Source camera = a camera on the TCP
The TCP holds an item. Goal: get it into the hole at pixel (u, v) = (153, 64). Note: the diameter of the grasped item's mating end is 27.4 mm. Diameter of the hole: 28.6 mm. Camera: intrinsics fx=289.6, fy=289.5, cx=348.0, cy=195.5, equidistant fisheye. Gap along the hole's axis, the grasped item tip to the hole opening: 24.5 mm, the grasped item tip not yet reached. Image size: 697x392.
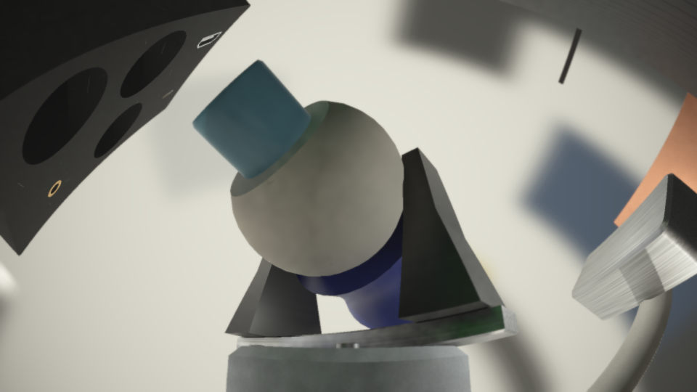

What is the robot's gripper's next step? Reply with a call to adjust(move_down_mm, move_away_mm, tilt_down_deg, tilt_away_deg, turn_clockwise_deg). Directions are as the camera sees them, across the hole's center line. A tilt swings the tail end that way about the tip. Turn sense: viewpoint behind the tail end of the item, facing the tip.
adjust(10.0, 9.8, 0, -3, 0)
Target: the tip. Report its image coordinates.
(224, 90)
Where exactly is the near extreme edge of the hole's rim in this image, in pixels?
(141, 55)
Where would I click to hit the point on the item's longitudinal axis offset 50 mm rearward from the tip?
(330, 200)
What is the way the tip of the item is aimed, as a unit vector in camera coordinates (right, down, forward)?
[-0.58, -0.63, -0.51]
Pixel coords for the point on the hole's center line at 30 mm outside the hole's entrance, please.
(214, 127)
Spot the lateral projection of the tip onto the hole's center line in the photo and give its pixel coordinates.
(202, 115)
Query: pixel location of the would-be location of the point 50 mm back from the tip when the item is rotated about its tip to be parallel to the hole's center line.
(334, 202)
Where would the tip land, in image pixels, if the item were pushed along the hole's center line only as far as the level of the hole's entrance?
(170, 33)
